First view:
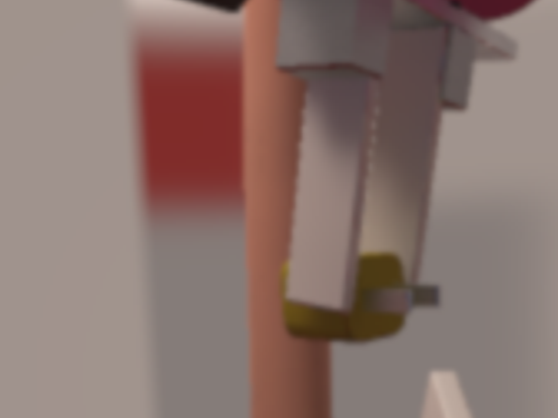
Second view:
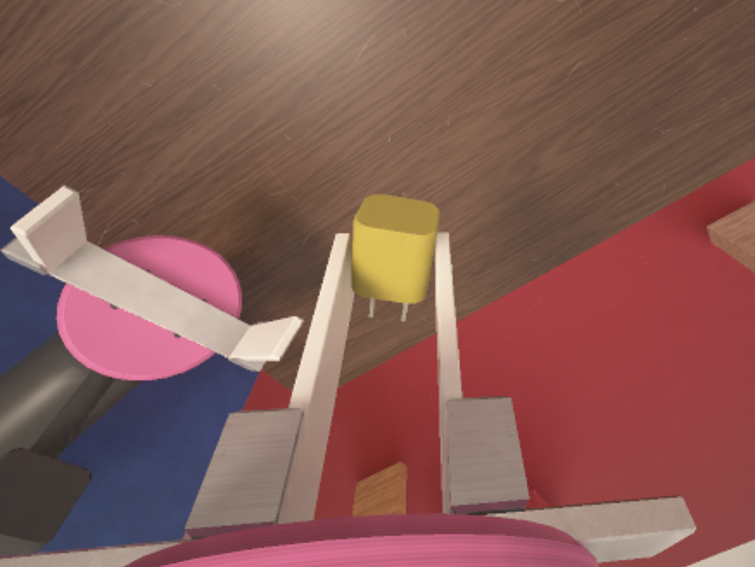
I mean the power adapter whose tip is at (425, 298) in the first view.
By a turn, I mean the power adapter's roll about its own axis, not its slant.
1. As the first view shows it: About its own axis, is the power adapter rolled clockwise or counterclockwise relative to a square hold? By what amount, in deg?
5.8° counterclockwise
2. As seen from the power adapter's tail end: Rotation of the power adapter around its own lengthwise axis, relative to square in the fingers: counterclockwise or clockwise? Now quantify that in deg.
5.8° clockwise
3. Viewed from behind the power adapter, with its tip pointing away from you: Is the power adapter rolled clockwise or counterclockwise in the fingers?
Clockwise
